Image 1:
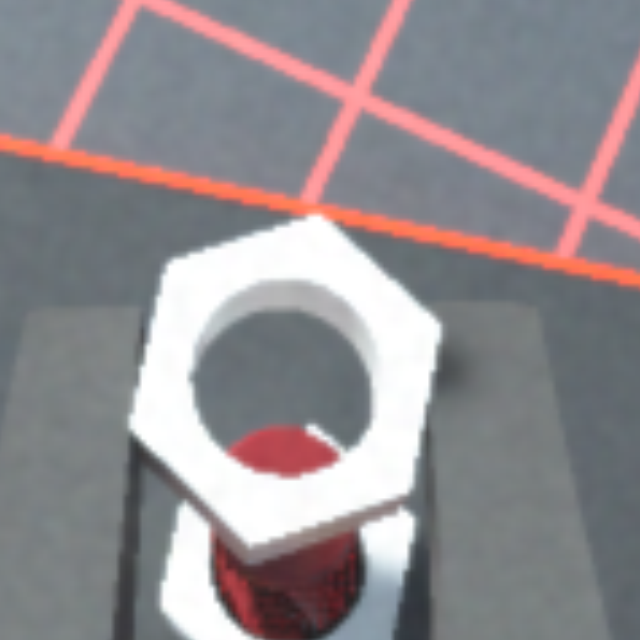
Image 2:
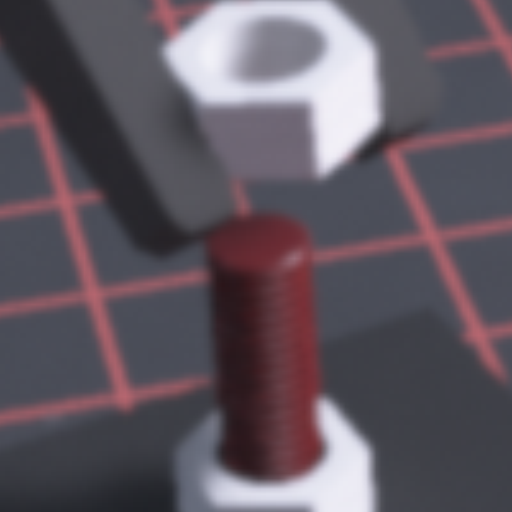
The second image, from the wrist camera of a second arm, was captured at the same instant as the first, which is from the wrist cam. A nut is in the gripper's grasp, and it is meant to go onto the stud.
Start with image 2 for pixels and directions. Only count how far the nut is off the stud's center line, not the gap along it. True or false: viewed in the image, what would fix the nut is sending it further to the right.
False
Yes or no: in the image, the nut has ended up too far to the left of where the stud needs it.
No
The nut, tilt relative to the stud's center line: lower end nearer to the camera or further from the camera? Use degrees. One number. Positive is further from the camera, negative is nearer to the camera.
2
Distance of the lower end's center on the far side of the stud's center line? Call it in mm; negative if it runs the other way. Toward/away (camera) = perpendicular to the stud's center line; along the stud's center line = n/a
-2.4
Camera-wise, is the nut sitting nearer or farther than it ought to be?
nearer
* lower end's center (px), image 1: (281, 403)
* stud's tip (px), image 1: (283, 505)
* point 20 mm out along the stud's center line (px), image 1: (278, 433)
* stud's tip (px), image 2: (257, 239)
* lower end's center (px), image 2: (274, 130)
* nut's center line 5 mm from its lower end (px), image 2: (267, 71)
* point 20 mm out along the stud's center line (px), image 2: (241, 2)
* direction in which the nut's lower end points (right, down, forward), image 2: [0.09, 0.83, 0.55]
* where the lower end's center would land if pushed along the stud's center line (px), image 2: (282, 256)
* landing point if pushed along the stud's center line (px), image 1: (283, 444)
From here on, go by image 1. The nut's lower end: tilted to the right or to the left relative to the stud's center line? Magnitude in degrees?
left, 3°
